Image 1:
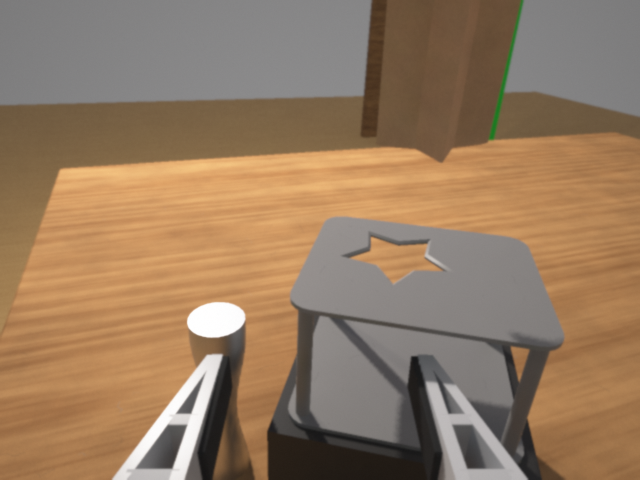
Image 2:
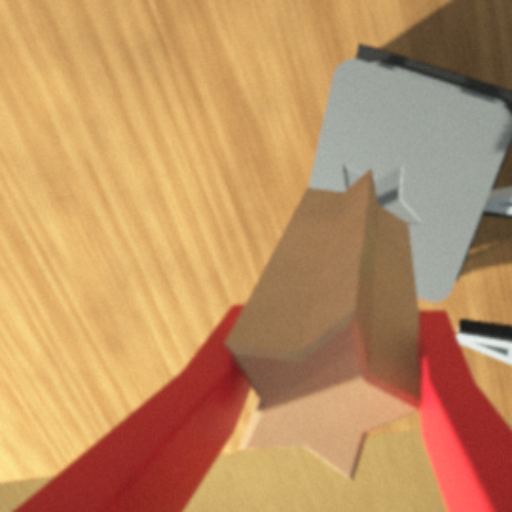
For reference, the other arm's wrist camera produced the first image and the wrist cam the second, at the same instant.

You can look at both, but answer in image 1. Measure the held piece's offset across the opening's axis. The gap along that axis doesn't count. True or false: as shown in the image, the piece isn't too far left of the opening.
True
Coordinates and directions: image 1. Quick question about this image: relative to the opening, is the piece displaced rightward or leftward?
It's displaced rightward.
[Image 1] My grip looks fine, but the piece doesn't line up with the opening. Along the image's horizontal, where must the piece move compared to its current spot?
To the left of it.
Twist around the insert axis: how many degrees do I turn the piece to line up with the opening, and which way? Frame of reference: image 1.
14°, clockwise
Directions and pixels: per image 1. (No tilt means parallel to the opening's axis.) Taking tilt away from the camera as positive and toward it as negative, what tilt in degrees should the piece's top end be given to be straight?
+10°
